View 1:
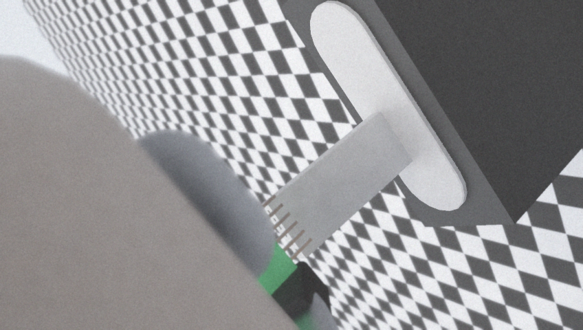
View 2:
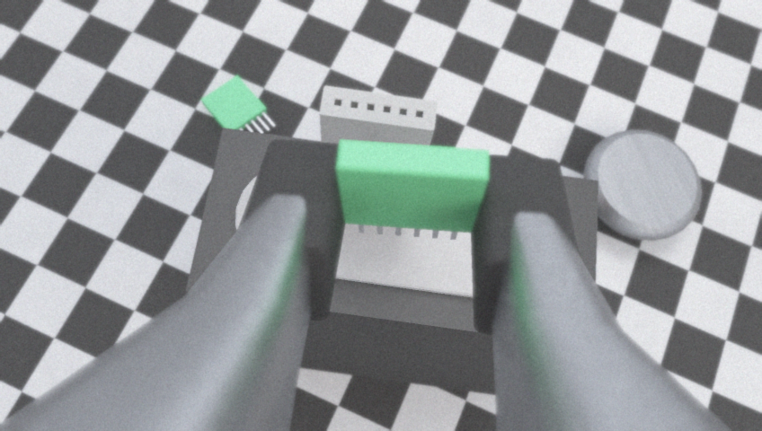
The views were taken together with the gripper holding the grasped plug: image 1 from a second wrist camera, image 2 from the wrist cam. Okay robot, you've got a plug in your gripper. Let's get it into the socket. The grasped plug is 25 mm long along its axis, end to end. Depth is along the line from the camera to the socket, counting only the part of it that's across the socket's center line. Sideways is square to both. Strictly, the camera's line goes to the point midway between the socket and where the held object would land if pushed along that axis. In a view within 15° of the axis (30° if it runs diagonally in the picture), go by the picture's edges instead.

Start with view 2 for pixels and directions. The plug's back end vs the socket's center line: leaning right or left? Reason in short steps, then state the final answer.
Tip at [407, 233]
20 mm back along its center line: [411, 175]
If it were straight, that would be at [423, 178]
The difference has a component of 12.0 px left
At about 8.83 px/mm, that's 12.0 / 8.83 = 1.4 mm
Its back end leans asin(1.4 / 20) = 4° that way, so its tip points right
Answer: left
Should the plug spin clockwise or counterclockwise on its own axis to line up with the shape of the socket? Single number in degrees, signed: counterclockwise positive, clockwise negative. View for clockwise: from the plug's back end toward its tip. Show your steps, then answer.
Across its tip, its midline runs from [359, 230] to [455, 237]
Matched to the socket, that would run from [359, 228] to [455, 239]
So it's rolled about 3° counterclockwise
Answer: -3
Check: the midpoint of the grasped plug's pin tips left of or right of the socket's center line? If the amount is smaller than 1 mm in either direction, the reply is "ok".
right
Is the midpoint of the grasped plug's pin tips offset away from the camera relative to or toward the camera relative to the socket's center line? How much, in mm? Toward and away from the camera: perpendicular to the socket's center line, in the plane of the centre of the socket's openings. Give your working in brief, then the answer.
View 2: tip at [407, 233], socket at [378, 107]
View 1: tip at [292, 217], socket at [282, 231]
Let g be the gap along the axis, d the offset away from view 2's camera, and s the offset to the right in view 2
s ≈ 7.4 mm
In view 2 it looks -16.8 mm out along the axis: 0.48 g + 0.88 d - 0.06 s = -16.8
In view 1 it looks -3.7 mm out along the axis: 0.94 g + 0.32 d - 0.1 s = -3.7
Solving: g = 3.9 mm, d = -20.7 mm
Answer: toward, 20.7 mm
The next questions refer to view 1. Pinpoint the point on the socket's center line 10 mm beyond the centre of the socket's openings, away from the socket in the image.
[254, 256]
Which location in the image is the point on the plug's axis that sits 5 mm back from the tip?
[277, 232]
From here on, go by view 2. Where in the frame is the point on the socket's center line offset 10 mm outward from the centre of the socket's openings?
[382, 73]
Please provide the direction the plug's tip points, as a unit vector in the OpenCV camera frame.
[0.01, 0.35, 0.94]
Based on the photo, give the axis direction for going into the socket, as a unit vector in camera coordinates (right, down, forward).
[-0.06, 0.34, 0.94]
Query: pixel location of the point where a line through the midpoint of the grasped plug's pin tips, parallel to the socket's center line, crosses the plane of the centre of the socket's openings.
[405, 241]
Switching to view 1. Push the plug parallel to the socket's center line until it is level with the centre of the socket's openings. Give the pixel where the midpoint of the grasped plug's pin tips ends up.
[304, 207]
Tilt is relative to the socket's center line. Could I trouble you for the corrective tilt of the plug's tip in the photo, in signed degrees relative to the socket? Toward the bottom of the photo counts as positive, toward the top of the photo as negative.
+4°
